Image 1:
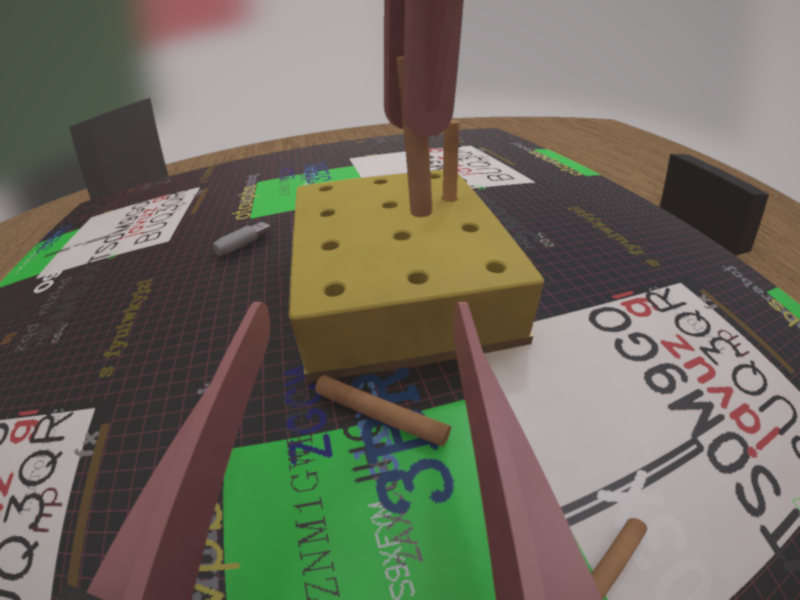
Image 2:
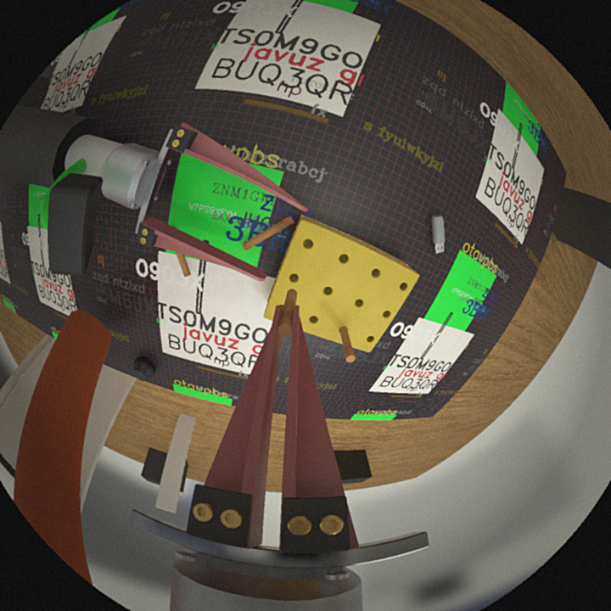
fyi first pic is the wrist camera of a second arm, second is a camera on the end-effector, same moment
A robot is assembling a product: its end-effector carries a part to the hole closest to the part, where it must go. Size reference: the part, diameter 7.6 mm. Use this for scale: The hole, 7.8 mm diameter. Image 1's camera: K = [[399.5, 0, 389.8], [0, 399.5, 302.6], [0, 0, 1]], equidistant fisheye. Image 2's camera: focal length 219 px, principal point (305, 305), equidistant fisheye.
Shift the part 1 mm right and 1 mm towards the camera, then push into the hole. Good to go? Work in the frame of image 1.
No. That move goes the wrong way. Tilt the part's tail end 3 degrees right and 3 degrees away from the camera, pivoting on its tip. Shift the part 1 mm left and 1 mm towards the camera. Then push it straight in.
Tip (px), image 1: (421, 211)
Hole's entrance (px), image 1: (417, 276)
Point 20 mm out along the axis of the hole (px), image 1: (417, 230)
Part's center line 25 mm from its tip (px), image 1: (416, 142)
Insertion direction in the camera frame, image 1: [0.05, 0.76, 0.65]
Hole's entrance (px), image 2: (293, 278)
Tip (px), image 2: (292, 293)
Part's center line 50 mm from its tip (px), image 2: (285, 328)
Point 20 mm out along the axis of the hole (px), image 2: (292, 287)
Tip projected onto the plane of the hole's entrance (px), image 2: (293, 280)
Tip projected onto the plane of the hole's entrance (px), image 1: (421, 275)
